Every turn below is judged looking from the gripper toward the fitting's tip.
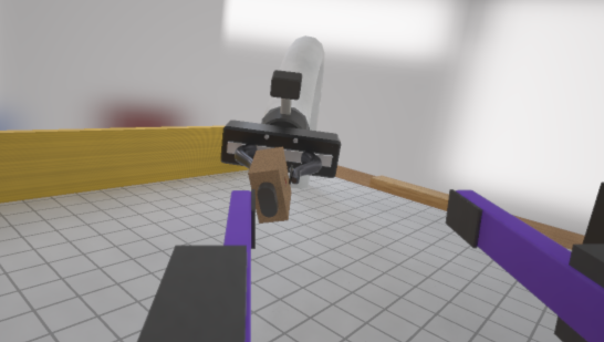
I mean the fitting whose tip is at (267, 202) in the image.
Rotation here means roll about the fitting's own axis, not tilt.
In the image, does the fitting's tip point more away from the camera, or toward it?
toward
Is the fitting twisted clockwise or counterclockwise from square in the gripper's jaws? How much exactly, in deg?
17° clockwise
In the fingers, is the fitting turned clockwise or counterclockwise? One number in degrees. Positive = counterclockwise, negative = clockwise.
-17
